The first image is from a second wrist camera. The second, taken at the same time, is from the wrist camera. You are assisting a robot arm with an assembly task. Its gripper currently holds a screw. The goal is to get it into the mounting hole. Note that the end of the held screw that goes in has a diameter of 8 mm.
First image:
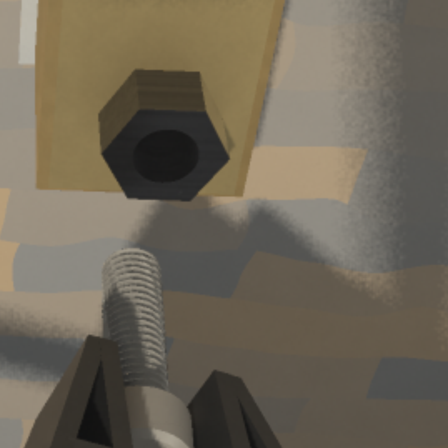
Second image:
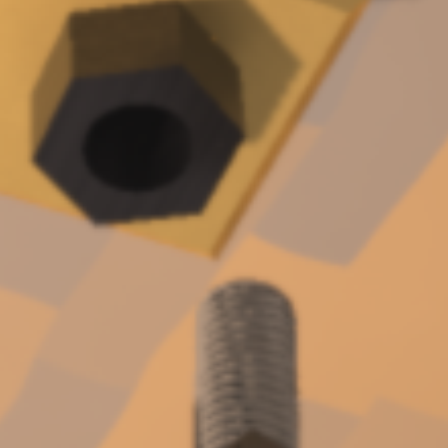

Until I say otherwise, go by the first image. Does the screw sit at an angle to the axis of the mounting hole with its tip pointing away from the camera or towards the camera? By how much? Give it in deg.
Away, 3 deg

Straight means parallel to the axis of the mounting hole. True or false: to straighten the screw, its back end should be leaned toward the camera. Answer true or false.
false

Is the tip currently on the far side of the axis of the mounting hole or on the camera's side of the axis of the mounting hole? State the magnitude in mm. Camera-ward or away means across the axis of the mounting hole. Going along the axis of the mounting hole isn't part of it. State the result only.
Far side, 9.6 mm

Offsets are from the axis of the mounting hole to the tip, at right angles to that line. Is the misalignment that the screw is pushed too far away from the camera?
Yes

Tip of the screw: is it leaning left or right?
Right.
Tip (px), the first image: [131, 269]
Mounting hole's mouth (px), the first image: [165, 156]
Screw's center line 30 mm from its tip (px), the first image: [138, 435]
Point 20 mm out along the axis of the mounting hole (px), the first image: [178, 256]
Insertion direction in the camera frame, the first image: [0.00, -0.69, 0.73]
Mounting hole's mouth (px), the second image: [138, 148]
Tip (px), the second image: [245, 313]
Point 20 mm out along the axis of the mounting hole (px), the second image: [145, 316]
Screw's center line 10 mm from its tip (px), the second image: [246, 404]
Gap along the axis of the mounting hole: 11.0 mm
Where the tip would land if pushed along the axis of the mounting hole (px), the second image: [236, 224]
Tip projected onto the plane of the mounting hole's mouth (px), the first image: [126, 216]

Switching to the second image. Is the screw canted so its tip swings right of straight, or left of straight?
Right

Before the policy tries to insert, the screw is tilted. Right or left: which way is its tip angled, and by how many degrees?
Right, 4 degrees
